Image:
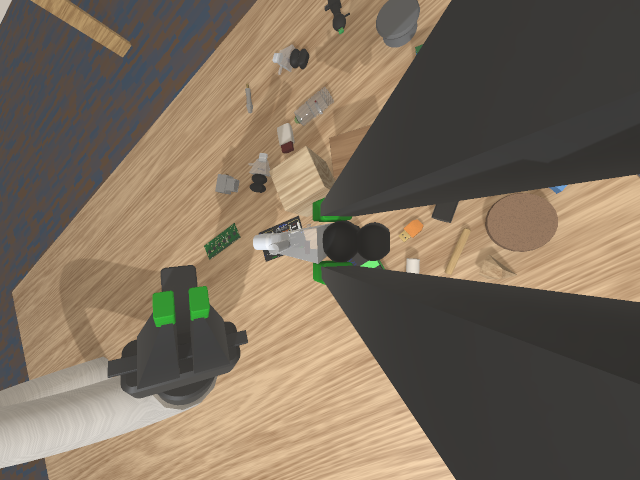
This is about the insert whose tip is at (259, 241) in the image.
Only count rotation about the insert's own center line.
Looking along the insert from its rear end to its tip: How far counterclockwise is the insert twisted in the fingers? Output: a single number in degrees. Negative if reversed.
+7
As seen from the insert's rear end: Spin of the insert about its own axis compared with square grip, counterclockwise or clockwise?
Counterclockwise
